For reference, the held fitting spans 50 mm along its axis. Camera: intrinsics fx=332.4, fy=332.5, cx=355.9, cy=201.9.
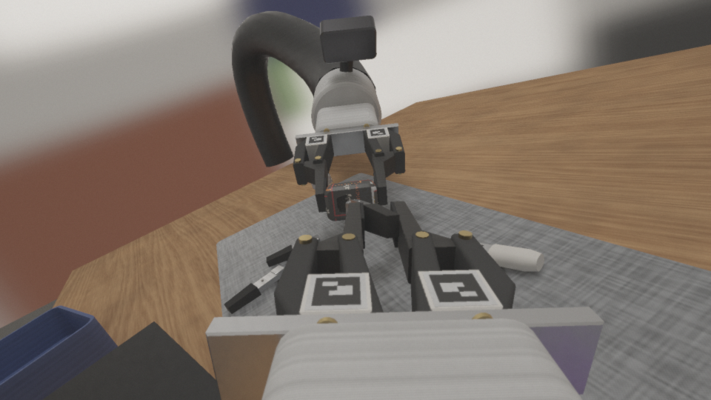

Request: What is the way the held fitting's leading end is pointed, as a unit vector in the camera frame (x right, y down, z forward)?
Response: [-0.37, -0.13, 0.92]
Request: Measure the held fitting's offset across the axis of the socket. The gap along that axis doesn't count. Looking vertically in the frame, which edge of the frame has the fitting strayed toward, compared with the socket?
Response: The top edge
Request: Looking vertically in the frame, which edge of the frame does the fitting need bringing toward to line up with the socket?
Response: The bottom edge
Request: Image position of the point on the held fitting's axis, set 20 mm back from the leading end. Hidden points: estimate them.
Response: [365, 214]
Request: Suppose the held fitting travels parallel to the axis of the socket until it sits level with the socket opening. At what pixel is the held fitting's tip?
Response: [351, 201]
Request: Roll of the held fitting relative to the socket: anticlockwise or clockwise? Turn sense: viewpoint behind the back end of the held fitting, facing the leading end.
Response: clockwise
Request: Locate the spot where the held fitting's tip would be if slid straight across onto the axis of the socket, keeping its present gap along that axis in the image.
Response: [341, 211]
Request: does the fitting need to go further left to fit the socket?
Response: yes
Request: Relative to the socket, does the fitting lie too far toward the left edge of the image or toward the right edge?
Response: It lies too far toward the right edge.
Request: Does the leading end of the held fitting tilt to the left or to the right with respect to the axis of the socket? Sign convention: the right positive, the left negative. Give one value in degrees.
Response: -21.4
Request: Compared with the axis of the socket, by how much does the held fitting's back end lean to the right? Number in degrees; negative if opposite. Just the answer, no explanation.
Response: +21.4
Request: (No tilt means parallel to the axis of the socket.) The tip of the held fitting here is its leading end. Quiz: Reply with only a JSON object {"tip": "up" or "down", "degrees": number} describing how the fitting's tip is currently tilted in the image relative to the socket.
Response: {"tip": "down", "degrees": 2.7}
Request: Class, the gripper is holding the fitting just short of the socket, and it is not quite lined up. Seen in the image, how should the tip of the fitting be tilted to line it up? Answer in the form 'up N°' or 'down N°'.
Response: up 2.7°
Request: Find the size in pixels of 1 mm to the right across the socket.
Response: 1.6
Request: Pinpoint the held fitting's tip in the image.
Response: [351, 208]
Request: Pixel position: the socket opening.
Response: [343, 204]
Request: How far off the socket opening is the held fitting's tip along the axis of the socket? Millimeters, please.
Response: Unclear from nearly end-on: probably 17 to 39 mm. A look from the side would help.
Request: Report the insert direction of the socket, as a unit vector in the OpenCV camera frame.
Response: [0.00, -0.19, 0.98]
